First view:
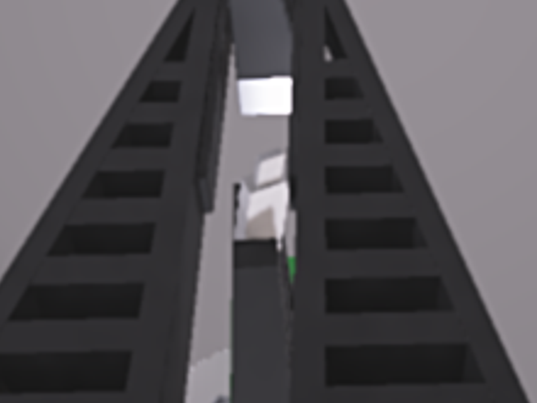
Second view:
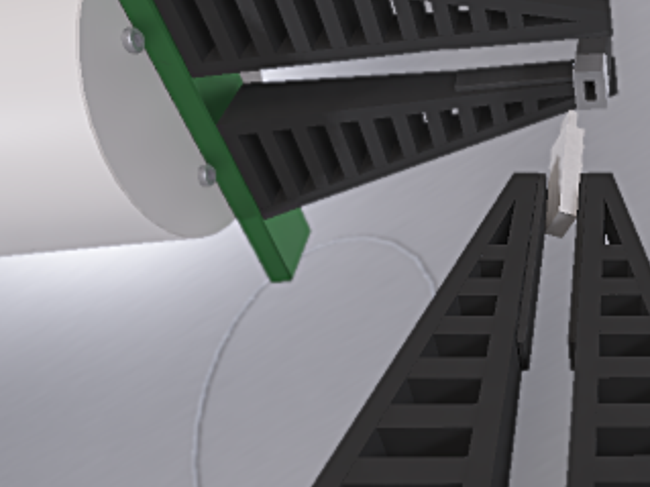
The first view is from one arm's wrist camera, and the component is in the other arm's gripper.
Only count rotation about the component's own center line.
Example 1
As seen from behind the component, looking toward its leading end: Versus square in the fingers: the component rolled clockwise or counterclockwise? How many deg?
clockwise, 25.5 deg
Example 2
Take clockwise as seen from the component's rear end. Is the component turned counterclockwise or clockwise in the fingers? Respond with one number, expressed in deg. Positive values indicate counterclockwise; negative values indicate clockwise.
-25.5
